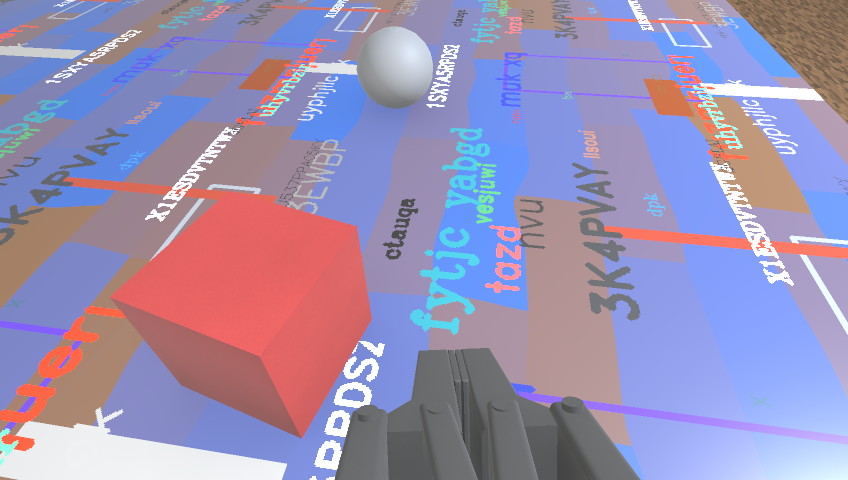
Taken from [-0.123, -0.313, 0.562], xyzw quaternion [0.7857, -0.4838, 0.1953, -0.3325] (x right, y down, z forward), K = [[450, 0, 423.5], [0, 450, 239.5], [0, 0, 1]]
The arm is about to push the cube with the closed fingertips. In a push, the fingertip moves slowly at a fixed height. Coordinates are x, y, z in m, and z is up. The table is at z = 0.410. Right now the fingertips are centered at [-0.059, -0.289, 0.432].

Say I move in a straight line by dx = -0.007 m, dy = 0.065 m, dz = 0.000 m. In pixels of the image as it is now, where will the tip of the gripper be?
[277, 322]

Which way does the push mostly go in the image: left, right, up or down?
left

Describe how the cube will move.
It slides along with almost no turn.
